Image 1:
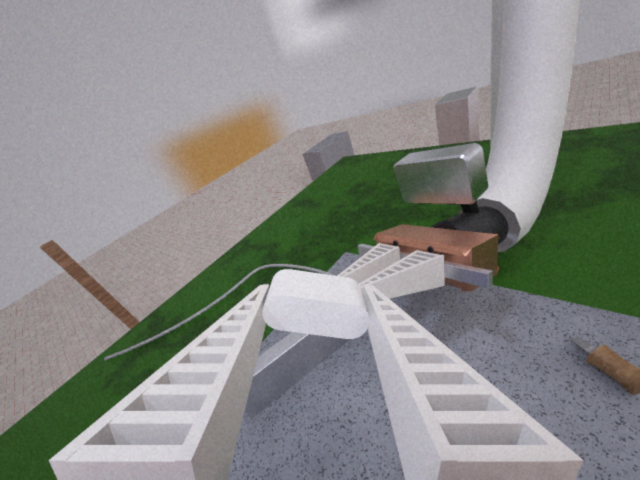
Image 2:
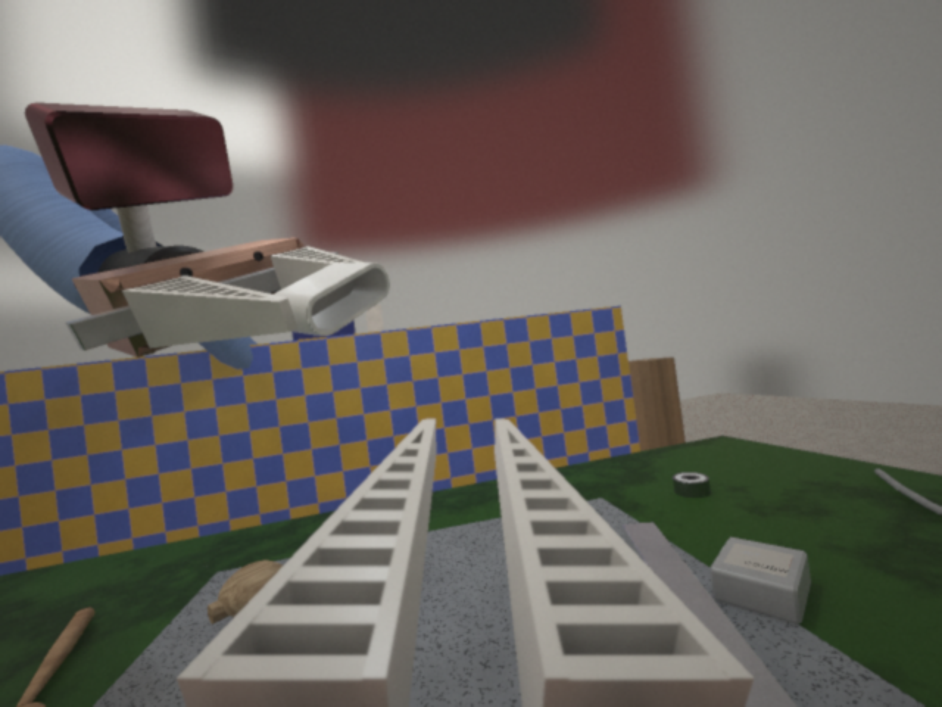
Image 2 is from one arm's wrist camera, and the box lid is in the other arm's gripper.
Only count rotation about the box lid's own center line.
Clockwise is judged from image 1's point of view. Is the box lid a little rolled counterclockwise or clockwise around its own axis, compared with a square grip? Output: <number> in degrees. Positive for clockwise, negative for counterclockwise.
8.9
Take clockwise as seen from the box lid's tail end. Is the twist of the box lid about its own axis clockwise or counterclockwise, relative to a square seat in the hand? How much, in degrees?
clockwise, 8.9°
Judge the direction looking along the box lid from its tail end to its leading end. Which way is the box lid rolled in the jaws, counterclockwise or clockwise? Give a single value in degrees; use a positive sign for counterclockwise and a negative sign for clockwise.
-8.9
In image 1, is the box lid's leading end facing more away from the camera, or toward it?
away
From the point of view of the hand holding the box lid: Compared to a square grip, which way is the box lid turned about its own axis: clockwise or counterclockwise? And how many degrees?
clockwise, 8.9°
